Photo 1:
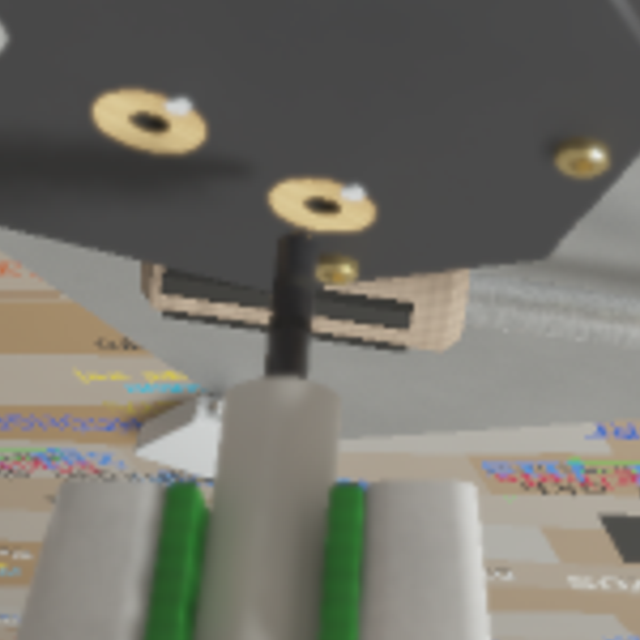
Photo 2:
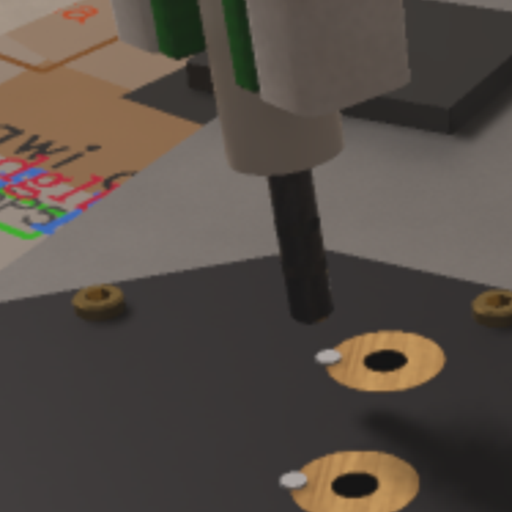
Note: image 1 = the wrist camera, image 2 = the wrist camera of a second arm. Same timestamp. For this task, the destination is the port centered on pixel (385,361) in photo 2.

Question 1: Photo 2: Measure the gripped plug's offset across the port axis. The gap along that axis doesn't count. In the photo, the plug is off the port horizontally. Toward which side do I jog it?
The right side
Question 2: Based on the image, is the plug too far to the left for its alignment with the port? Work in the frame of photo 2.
Yes
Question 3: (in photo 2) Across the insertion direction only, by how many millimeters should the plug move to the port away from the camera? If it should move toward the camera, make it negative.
+3.8 mm
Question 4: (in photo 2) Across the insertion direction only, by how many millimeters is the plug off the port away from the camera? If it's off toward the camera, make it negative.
-3.8 mm
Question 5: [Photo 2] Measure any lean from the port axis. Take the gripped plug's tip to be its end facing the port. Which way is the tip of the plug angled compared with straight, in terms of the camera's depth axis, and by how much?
Toward the camera, 4°
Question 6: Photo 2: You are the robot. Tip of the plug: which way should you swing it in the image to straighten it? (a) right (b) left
b
